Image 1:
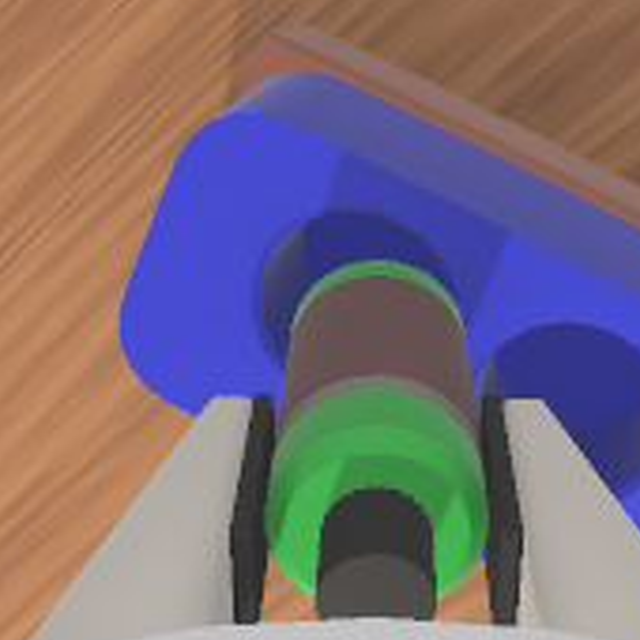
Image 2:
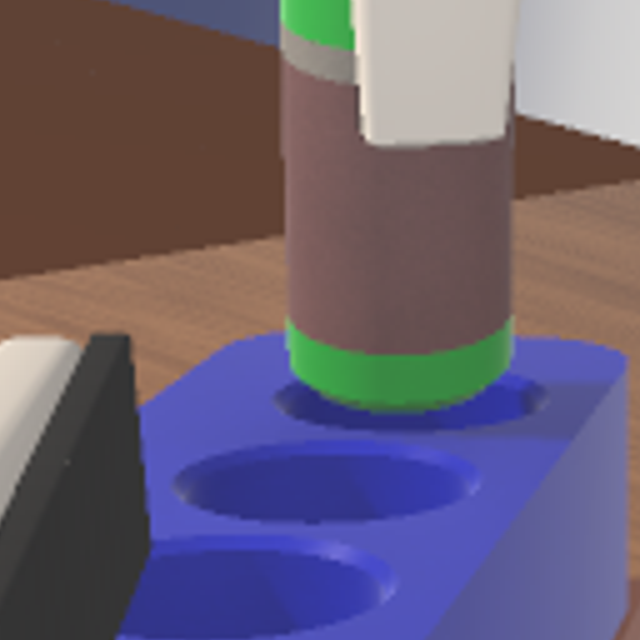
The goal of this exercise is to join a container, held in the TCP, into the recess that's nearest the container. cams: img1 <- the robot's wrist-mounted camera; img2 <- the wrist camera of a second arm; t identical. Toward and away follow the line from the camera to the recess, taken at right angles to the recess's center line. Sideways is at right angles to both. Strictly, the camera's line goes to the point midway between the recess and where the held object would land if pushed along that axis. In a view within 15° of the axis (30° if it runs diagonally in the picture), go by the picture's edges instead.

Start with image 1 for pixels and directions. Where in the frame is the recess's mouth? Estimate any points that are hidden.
(353, 309)

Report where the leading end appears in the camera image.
(378, 335)

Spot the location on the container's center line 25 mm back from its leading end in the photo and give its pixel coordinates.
(377, 424)

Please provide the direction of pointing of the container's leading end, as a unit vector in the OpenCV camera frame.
[0.02, -0.42, 0.91]

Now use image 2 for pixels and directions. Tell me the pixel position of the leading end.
(400, 373)

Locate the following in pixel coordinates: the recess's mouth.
(411, 397)

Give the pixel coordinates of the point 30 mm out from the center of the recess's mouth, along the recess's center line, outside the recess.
(409, 115)

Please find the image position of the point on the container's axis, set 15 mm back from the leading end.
(399, 239)

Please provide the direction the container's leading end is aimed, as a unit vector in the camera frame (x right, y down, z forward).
[-0.04, 0.93, 0.38]

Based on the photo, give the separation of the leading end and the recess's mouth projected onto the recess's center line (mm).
3.7 mm

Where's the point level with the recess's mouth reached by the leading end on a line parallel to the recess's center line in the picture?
(401, 407)

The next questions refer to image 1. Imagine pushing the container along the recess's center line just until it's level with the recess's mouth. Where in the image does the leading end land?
(383, 324)

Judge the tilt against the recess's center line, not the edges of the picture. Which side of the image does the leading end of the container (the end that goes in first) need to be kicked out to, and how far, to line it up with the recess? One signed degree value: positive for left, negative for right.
-11°

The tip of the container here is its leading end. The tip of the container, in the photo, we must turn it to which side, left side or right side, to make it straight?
right

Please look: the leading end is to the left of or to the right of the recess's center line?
right

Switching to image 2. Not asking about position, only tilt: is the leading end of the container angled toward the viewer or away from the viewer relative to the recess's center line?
away

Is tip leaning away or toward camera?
away
